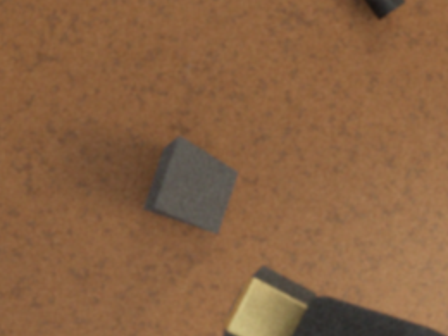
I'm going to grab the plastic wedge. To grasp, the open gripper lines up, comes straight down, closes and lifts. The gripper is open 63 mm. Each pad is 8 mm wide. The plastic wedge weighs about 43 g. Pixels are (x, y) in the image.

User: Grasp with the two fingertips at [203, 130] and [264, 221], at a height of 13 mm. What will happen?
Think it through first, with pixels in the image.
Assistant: Way in: clear.
The fingers overlap it by 6 mm from their tips.
They only catch its edge, so the first finger pushes it aside.
Answer: A finger catches its edge, and pushes it aside.
